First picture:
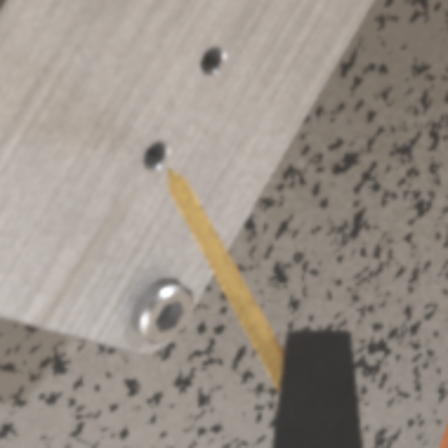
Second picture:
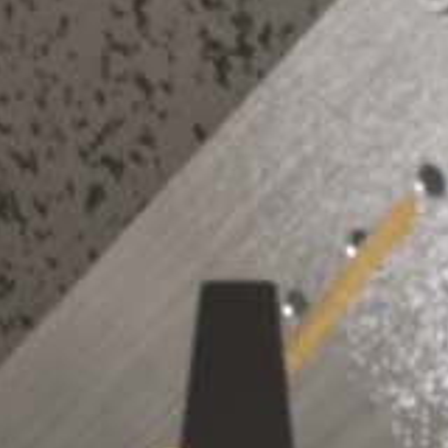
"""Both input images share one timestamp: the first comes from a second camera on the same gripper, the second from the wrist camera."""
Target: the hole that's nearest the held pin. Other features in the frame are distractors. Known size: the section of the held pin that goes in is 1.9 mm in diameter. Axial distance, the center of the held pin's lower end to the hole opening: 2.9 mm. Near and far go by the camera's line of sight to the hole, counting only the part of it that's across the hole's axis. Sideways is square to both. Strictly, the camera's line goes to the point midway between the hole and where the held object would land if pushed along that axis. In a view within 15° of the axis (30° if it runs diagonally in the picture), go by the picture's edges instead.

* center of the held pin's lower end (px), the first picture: [169, 169]
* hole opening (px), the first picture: [156, 155]
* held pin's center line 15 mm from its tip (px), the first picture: [220, 262]
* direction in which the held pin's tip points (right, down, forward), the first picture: [-0.39, -0.39, 0.84]
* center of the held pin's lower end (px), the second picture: [416, 196]
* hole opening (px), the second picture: [430, 181]
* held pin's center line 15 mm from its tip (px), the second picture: [355, 272]
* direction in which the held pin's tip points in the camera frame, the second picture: [0.39, -0.16, 0.91]
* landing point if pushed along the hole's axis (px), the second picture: [436, 186]
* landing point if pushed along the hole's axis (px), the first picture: [151, 156]
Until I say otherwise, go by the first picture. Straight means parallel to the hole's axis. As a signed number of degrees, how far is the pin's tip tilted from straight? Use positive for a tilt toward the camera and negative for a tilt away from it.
-12°
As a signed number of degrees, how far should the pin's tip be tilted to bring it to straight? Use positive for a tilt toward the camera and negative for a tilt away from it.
+12°
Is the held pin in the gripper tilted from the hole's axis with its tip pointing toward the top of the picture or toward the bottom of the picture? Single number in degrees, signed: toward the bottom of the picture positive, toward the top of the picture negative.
-14
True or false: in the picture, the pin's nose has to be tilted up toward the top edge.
False
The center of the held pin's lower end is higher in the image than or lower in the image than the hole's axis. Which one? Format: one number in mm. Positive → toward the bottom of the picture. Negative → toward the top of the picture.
0.4
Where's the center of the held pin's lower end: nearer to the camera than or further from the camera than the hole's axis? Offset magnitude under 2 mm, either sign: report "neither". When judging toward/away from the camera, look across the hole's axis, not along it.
neither
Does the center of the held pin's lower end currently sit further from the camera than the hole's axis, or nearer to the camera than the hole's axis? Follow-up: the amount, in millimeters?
0.5 mm nearer
